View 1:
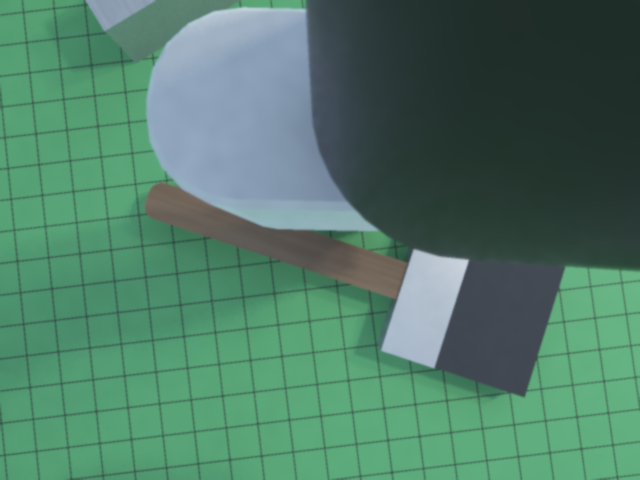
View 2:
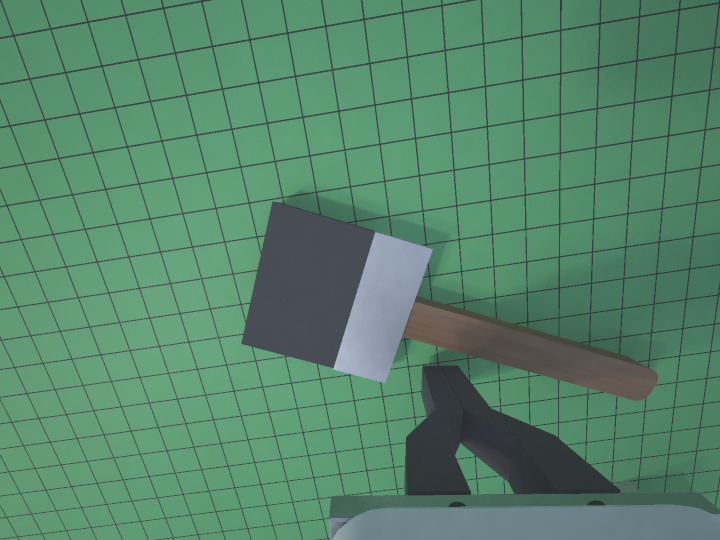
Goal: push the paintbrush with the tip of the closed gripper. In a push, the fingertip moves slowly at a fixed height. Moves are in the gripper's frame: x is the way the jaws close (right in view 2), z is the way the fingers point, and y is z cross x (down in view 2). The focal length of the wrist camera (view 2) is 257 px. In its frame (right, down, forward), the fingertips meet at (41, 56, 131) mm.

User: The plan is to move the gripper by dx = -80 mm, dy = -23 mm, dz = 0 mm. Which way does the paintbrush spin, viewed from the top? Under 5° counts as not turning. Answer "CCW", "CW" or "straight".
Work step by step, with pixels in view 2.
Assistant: The push goes from (439, 380) to (279, 339).
In view 2, it goes mostly left.
The center of mass is at (404, 314).
The push's line passes below the center of mass.
Pushing left, below the center of mass, turns it clockwise.
Answer: CW
